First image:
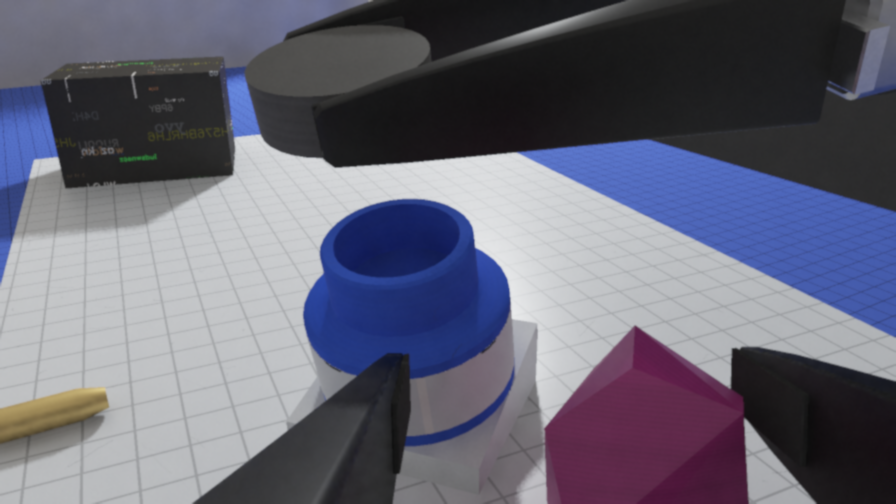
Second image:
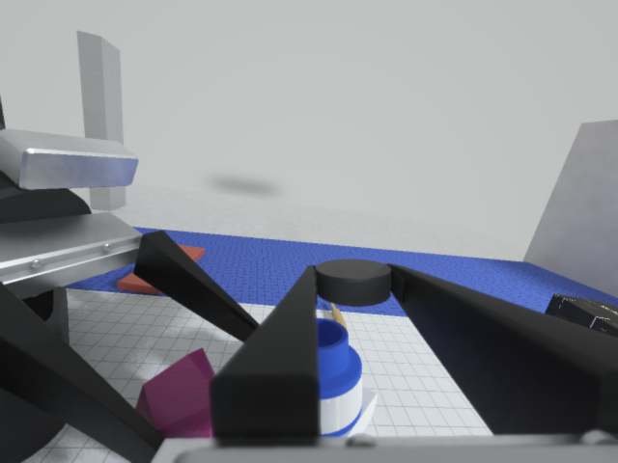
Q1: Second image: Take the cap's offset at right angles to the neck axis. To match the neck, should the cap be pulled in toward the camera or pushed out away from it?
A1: Pulled in
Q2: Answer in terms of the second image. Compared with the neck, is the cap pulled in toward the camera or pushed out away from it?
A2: Pushed out
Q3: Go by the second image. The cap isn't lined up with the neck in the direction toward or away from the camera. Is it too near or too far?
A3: Too far
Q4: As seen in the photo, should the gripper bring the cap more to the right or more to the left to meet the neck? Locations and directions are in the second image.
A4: It should bring it more to the left.
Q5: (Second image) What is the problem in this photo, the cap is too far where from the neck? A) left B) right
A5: B
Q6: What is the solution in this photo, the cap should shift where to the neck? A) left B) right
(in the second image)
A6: A
